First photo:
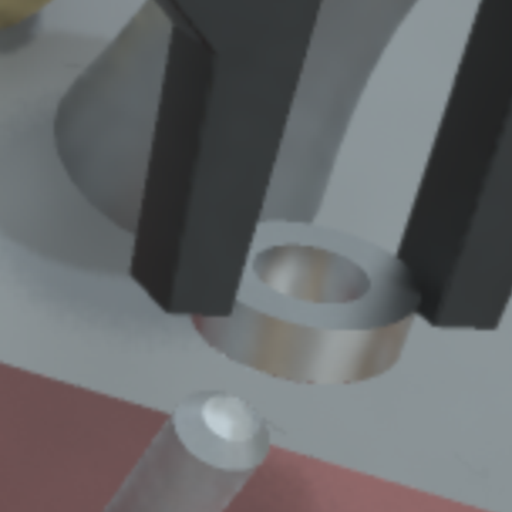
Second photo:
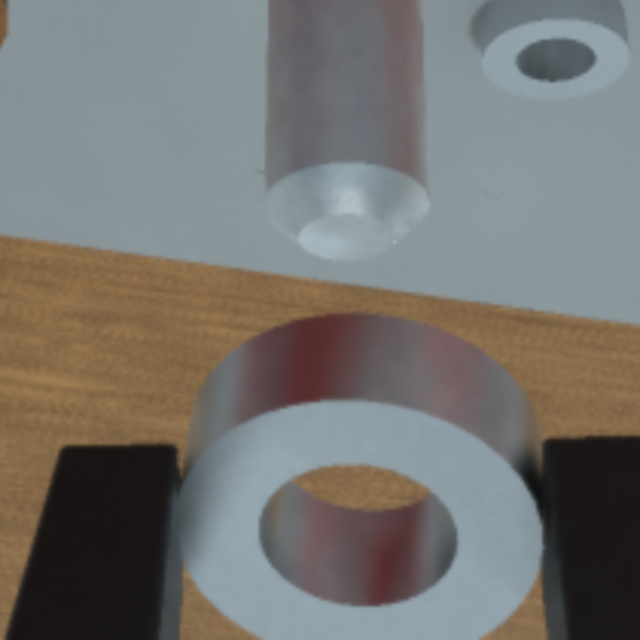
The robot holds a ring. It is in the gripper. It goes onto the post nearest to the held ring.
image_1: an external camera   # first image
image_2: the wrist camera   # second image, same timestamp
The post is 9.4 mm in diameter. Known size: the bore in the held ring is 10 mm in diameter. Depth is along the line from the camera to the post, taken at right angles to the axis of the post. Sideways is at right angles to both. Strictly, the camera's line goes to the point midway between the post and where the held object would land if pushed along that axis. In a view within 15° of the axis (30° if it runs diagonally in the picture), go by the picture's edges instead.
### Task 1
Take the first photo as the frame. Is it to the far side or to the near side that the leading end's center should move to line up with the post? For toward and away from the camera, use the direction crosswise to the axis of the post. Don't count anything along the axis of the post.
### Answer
near side
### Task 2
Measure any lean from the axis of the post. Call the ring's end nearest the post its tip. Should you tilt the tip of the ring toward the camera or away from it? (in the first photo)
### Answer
away
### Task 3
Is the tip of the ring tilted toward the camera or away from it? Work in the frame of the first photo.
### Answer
toward
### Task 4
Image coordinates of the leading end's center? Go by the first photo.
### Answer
[293, 328]
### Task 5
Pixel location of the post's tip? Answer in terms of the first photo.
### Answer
[230, 418]
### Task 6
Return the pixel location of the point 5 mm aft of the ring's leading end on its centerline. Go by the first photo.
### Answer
[308, 282]
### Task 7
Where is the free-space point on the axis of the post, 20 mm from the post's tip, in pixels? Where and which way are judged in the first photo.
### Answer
[327, 287]
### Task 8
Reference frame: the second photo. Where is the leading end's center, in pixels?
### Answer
[365, 441]
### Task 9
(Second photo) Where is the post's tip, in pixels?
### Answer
[347, 237]
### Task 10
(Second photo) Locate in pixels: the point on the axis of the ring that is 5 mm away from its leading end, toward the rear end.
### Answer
[359, 521]
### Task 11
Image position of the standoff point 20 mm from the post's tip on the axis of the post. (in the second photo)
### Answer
[350, 608]
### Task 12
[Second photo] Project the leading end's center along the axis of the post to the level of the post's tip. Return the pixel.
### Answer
[362, 224]
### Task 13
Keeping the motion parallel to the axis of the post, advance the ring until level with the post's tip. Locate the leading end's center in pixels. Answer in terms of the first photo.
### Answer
[236, 405]
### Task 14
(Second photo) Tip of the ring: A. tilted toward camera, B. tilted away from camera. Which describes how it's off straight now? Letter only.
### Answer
B
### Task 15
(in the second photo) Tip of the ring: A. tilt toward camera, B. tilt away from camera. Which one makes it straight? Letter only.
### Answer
A
